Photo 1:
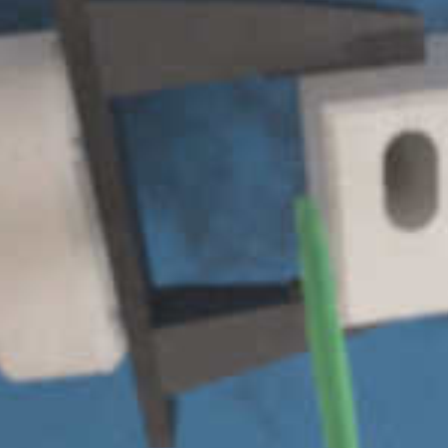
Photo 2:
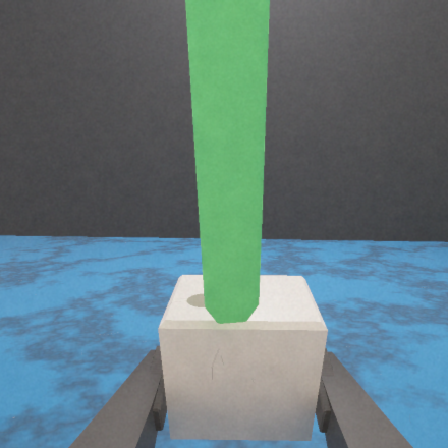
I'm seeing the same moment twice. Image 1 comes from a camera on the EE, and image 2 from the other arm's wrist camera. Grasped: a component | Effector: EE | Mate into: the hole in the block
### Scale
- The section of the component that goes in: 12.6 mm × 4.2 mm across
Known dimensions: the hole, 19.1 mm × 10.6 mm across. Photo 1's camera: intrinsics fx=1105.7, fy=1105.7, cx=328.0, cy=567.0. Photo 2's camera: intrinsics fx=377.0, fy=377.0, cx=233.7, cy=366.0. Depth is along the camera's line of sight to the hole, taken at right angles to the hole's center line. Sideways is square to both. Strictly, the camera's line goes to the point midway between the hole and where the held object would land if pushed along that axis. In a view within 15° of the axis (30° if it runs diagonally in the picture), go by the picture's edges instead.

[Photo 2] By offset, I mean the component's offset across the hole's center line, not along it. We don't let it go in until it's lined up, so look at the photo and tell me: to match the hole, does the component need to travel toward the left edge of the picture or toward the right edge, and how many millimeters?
Toward the left edge, 3.0 mm
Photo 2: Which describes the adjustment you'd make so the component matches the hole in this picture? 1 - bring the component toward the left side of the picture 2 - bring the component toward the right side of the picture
1
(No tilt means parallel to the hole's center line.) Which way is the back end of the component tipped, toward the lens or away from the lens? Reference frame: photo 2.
Toward the lens
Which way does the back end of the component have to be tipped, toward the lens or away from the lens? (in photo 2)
Away from the lens
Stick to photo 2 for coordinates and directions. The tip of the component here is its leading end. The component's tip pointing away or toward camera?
away
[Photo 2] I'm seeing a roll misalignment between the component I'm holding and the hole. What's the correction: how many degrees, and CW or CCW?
9° CW
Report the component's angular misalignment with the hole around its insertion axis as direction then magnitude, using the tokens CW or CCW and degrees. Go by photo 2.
CCW 9
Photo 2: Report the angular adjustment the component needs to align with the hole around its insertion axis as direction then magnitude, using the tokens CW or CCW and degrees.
CW 9
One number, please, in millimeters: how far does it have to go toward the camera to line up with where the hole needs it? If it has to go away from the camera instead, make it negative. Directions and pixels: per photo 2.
-19.7 mm
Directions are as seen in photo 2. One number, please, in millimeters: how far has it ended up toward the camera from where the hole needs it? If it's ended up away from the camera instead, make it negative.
+19.7 mm
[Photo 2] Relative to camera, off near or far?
Near
